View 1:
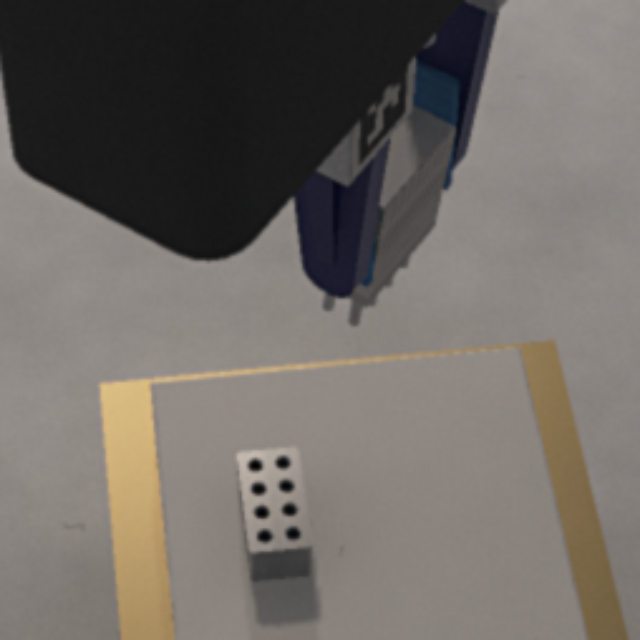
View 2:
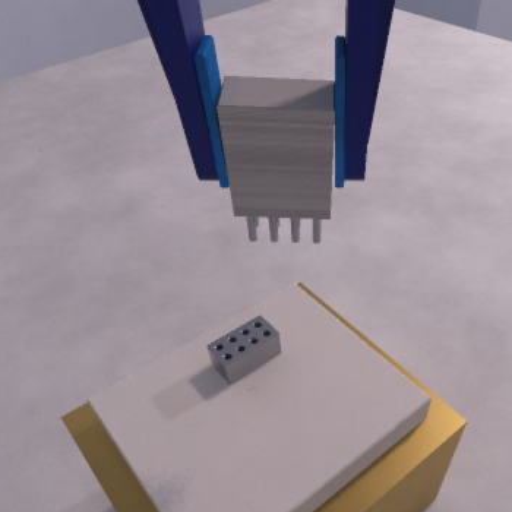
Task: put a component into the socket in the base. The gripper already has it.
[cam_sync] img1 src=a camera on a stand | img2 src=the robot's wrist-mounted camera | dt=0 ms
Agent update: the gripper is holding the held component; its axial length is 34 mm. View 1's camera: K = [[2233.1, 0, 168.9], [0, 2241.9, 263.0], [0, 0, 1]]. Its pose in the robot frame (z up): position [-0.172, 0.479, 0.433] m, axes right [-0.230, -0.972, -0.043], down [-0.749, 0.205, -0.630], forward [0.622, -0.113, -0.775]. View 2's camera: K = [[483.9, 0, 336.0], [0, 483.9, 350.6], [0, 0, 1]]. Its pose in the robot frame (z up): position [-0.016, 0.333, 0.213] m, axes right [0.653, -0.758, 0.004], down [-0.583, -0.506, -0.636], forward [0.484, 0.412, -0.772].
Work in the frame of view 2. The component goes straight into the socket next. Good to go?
Not yet. Swing the component's upper end 5.0° away from the camera, pivoting on its tip. Roll it 40.5° counterclockwise, as seen from its upper end. Move the component 0.0163 m left and 0.0102 m away from the camera. Then slide it straight in.
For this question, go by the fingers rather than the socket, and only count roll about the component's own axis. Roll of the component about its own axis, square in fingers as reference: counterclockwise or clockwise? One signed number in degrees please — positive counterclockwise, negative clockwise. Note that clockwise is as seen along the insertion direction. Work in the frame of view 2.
-0.1
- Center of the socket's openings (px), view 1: [274, 498]
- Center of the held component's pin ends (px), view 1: [365, 284]
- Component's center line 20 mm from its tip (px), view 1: [380, 208]
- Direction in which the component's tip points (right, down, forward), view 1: [-0.05, 0.62, 0.78]
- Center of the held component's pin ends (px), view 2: [285, 232]
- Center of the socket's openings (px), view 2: [243, 339]
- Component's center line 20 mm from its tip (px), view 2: [281, 159]
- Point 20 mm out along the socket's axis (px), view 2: [233, 295]
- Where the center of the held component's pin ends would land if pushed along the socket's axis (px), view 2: [297, 355]
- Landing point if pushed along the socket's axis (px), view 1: [359, 447]
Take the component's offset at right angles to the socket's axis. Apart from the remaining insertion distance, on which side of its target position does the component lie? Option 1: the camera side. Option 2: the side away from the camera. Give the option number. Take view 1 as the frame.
2
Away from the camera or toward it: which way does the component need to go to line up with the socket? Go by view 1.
toward
